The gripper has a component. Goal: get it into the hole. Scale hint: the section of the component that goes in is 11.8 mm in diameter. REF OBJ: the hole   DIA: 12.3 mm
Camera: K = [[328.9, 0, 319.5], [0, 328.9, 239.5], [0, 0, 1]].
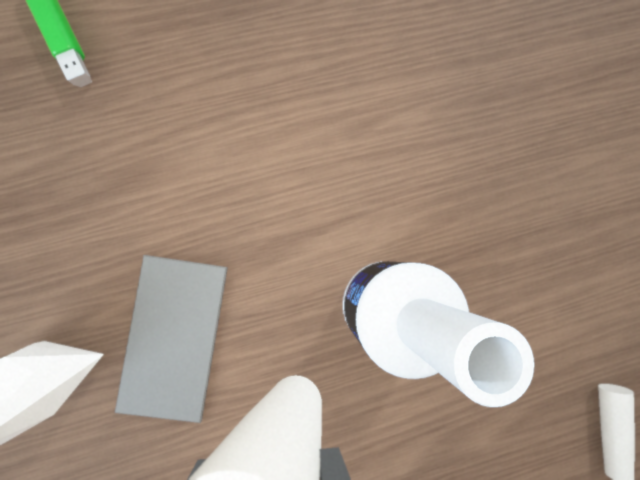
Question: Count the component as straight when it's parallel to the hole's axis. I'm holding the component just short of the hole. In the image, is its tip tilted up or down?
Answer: Down
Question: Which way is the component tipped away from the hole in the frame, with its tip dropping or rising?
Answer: dropping
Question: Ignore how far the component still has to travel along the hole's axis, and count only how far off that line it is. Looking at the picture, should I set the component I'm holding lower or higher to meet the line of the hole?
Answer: higher
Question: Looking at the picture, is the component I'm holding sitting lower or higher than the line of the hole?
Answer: lower
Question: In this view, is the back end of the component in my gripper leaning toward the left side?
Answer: Yes
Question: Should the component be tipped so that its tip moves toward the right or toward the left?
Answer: Its tip should move toward the left.
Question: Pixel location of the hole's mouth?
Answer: (495, 365)
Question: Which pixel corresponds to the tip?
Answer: (295, 403)
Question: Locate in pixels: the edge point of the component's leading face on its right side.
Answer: (321, 403)
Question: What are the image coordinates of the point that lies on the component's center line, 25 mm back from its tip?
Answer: (269, 466)
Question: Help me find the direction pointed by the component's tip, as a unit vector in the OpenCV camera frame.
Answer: [0.05, 0.19, 0.98]
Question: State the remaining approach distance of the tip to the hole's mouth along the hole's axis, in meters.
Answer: 0.004 m
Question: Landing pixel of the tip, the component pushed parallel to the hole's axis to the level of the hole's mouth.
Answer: (295, 394)
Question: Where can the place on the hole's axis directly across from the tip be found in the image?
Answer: (507, 371)
